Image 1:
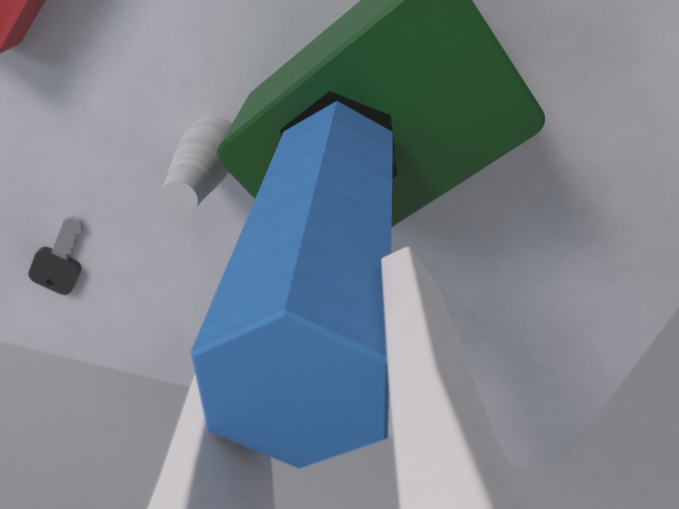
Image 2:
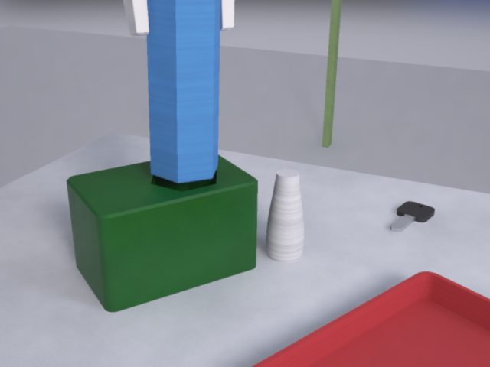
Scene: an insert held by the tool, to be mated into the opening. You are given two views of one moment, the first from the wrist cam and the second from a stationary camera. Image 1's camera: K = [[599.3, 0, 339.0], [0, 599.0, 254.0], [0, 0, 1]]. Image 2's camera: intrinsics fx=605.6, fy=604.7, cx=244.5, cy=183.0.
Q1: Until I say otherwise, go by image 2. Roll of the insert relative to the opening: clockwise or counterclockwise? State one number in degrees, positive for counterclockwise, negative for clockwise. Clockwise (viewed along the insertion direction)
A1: -7

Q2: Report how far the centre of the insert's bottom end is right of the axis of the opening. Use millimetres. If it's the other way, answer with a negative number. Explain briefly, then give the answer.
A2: Tip at (185, 170), opening at (184, 176)
Gap along the axis ≈ 3.1 mm
Pushed straight in, it lands at (185, 175)
Its miss has a component of 0.6 px right
Scale that way ≈ 1.87 px/mm
Offset = 0.6 / 1.87 = 0.3 mm
So: +0.3

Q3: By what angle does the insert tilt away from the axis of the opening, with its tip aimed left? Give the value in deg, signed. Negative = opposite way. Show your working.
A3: Tip at (185, 170)
50 mm back along its center line: (184, 78)
If it were straight, that would be at (182, 78)
The difference has a component of 2.3 px right
At about 1.99 px/mm, that's 2.3 / 1.99 = 1.2 mm
Its rear end leans asin(1.2 / 50) = 1° that way, so its tip points left
So: +1

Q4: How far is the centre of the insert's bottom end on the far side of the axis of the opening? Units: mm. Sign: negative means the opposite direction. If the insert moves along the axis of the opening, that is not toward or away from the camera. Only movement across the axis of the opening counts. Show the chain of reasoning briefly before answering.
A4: Image 2: tip at (185, 170), opening at (184, 176)
Image 1: tip at (338, 160), opening at (339, 152)
Let g be the gap along the axis, d the offset away from image 2's camera, and s the offset to the right in image 2
s ≈ 0.3 mm
In image 2 it looks 3.3 mm out along the axis: 0.92 g + 0.39 d = 3.3
In image 1 it looks 2.2 mm out along the axis: 0.39 g + 0.86 d + 0.33 s = 2.2
Solving: g = 3.2 mm, d = 1.0 mm
So: +1.0
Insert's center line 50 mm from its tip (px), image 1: (322, 245)
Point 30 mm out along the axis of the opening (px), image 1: (333, 196)
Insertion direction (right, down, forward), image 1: [0.06, -0.54, 0.84]
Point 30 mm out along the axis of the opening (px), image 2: (183, 123)
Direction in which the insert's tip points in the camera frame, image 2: [-0.03, 0.92, 0.40]
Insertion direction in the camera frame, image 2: [-0.01, 0.92, 0.40]
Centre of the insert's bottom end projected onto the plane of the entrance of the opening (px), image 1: (339, 155)
